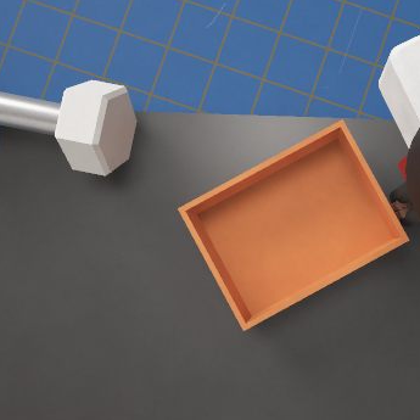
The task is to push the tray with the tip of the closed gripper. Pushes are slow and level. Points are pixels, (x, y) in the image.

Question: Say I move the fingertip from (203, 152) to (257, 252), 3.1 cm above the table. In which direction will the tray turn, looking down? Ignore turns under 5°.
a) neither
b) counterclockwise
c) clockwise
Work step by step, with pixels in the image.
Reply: In the image, it goes mostly down.
The center of mass is at (294, 226).
The push's line passes left of the center of mass.
Pushing down, left of the center of mass, turns it counterclockwise.
Answer: b
